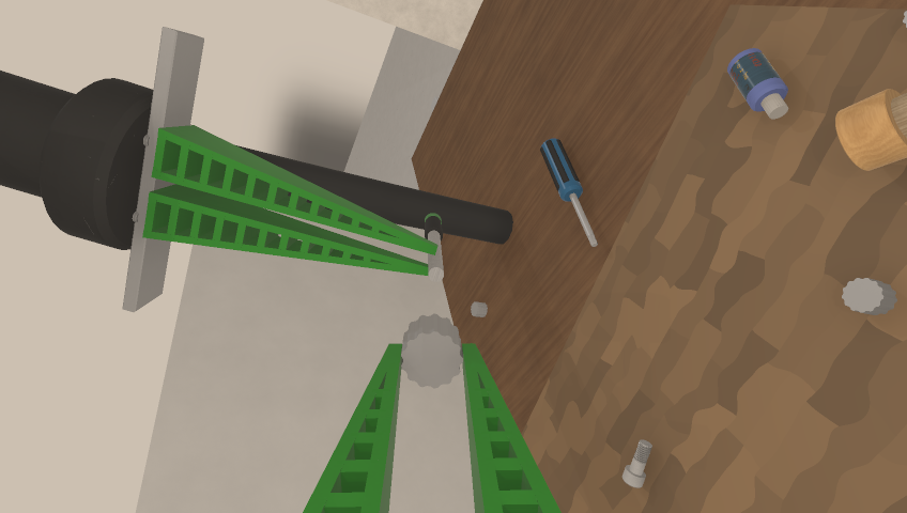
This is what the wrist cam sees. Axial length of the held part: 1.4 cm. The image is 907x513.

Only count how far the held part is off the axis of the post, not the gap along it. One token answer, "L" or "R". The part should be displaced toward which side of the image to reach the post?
R
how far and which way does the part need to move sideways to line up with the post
2.6 mm right
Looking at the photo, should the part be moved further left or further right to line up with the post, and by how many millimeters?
Further right, 2.6 mm
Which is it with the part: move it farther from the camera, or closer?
Move it closer to the camera, 2.9 mm.
